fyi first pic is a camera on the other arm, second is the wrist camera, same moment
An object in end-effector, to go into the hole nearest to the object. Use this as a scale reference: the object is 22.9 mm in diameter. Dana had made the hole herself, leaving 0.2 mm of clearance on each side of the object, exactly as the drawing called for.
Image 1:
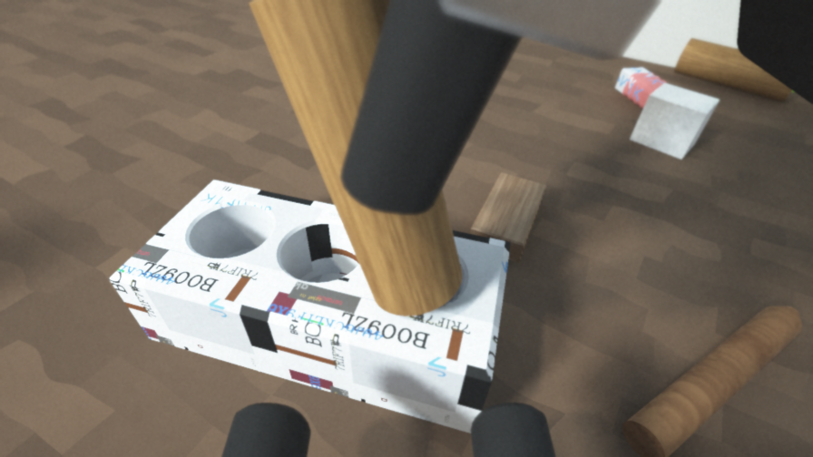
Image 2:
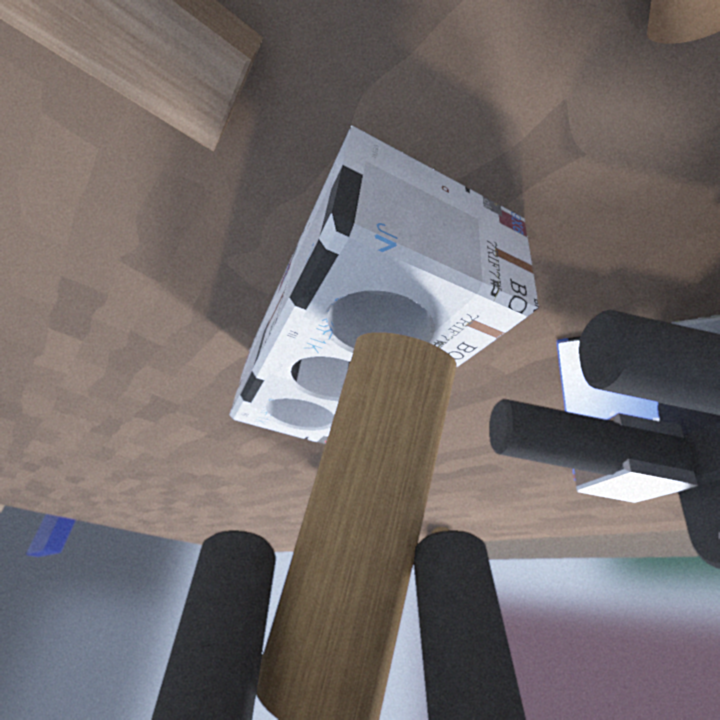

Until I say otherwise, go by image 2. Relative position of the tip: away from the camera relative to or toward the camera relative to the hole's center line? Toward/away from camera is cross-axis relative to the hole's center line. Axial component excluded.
Away
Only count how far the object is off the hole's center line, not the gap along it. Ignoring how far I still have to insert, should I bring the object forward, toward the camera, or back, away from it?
I should bring it forward.
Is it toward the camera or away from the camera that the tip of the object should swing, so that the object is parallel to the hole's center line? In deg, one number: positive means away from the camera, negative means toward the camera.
15.0
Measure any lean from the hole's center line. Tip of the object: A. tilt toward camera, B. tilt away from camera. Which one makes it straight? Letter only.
B
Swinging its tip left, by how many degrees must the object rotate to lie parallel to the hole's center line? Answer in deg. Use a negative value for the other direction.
9.7
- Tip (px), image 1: (416, 280)
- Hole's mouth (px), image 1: (421, 271)
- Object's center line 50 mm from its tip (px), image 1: (351, 82)
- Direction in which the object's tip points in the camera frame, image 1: [0.25, 0.79, 0.56]
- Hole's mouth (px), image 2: (378, 328)
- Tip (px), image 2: (405, 354)
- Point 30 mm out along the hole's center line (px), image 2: (364, 457)
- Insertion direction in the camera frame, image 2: [0.11, -0.84, 0.53]
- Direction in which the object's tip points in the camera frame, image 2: [0.27, -0.92, 0.28]
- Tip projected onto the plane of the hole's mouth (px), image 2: (406, 338)
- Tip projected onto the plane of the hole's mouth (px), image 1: (415, 292)
